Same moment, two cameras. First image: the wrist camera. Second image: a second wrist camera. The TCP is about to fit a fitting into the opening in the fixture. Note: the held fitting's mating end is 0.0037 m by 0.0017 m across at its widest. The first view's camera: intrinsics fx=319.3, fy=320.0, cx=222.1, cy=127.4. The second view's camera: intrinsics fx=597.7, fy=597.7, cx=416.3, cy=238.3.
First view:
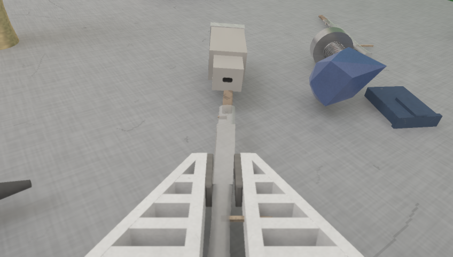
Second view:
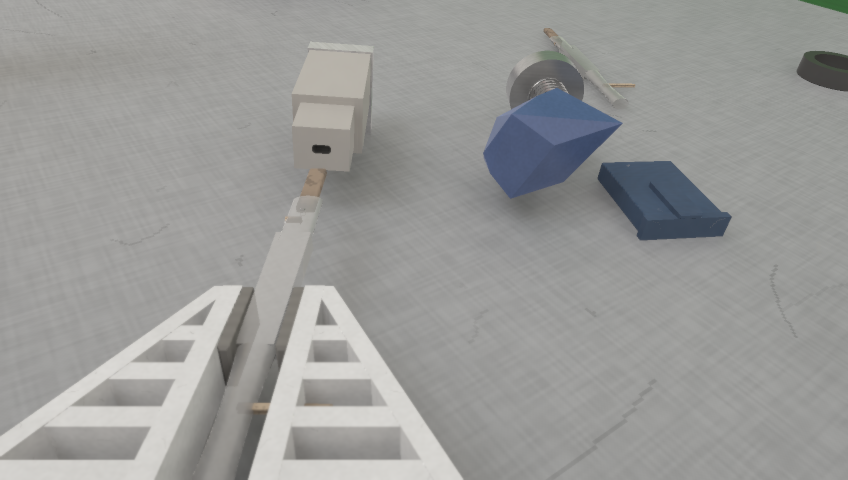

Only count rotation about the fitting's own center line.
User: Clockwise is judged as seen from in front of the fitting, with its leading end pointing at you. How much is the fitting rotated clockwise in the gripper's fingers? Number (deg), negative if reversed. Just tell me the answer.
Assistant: 2.0
